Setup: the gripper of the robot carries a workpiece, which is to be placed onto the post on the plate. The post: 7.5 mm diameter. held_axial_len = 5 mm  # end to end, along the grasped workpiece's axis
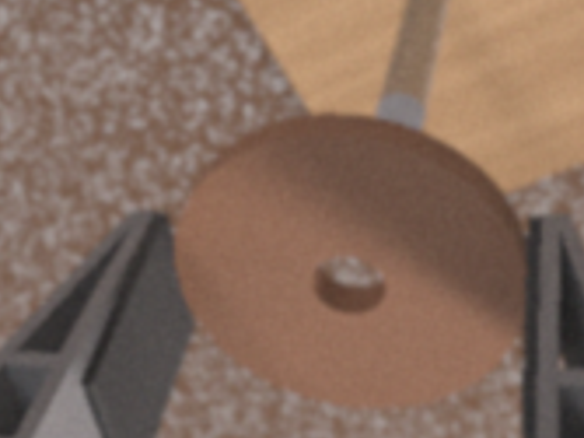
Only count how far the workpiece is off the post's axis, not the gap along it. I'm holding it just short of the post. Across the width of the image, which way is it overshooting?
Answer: To the left.
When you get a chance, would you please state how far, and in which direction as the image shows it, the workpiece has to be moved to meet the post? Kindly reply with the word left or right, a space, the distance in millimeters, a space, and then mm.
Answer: right 1.5 mm
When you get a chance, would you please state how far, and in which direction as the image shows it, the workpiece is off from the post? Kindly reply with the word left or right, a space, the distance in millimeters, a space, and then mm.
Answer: left 1.5 mm
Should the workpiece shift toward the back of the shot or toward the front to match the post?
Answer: Toward the back
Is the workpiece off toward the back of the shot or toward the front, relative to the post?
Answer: Toward the front
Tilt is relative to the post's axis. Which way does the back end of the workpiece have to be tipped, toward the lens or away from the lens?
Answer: Toward the lens
